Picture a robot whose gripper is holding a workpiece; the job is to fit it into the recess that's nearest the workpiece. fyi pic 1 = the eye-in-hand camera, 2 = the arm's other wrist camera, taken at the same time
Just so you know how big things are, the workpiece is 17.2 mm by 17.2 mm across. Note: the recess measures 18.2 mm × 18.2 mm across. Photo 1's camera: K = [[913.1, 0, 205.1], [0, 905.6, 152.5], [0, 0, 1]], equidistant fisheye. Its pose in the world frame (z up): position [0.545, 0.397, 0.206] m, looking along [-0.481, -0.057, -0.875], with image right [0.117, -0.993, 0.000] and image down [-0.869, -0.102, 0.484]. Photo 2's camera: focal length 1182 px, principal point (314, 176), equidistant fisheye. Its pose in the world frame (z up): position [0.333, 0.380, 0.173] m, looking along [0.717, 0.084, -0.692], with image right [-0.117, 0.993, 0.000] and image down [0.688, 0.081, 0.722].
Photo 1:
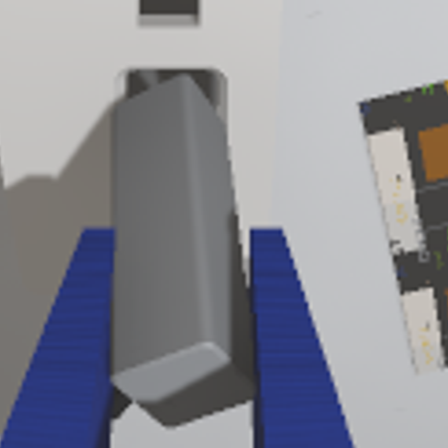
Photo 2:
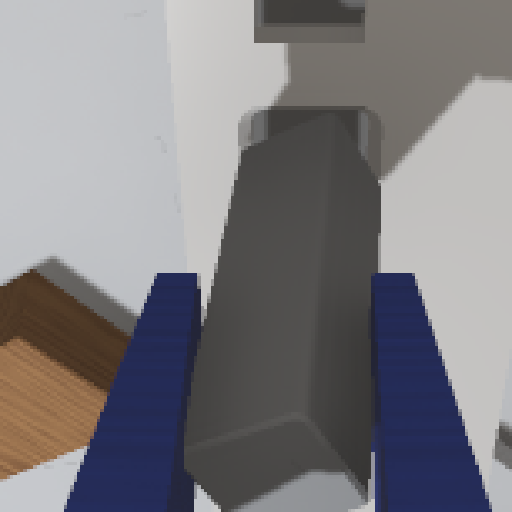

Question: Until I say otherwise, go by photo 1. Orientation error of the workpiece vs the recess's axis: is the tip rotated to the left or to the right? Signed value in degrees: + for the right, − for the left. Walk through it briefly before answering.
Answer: Tip at (169, 117)
50 mm back along its center line: (182, 317)
If it were straight, that would be at (160, 305)
The difference has a component of 23.0 px to the right
At about 6.45 px/mm, that's 23.0 / 6.45 = 3.6 mm
Its rear end leans asin(3.6 / 50) = 4° that way, so its tip points to the left
Answer: -4
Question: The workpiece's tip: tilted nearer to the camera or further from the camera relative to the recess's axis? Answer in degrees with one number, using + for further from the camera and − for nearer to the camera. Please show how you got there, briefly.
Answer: Tip at (169, 117)
50 mm back along its center line: (182, 317)
If it were straight, that would be at (160, 305)
The difference has a component of 12.8 px further from the camera
At about 4.29 px/mm, that's 12.8 / 4.29 = 3.0 mm
Its rear end leans asin(3.0 / 50) = 3° that way, so its tip points nearer to the camera
Answer: -3
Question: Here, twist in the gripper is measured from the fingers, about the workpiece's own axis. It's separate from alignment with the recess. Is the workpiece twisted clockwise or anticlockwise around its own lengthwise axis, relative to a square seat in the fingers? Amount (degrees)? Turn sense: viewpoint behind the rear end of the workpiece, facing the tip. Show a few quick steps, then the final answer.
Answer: Across its tip, its midline runs from (134, 134) to (205, 101)
Square in the fingers, that would run from (129, 119) to (210, 116)
So it's rolled about 28° anticlockwise
Answer: 28° anticlockwise
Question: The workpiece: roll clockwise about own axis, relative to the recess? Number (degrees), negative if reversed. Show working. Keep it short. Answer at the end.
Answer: Across its tip, its midline runs from (134, 134) to (205, 101)
Matched to the recess, that would run from (129, 119) to (210, 116)
So it's rolled about 29° anticlockwise
Answer: -29
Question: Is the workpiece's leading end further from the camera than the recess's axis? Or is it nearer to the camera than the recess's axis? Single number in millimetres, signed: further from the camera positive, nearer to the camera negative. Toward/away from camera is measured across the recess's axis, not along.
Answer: -0.2
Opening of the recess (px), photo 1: (171, 113)
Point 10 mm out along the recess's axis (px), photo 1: (169, 144)
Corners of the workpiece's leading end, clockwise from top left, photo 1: (113, 107), (185, 72), (225, 128), (155, 159)
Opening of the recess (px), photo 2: (310, 164)
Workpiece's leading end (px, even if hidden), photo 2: (311, 171)
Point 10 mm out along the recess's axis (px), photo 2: (310, 204)
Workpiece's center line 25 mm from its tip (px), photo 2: (299, 271)
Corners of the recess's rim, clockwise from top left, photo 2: (250, 116), (370, 116), (366, 209), (253, 209)
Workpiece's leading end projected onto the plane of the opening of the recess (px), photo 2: (311, 165)
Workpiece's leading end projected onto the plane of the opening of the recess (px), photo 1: (170, 113)
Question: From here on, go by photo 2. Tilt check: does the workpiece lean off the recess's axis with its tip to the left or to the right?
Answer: Right
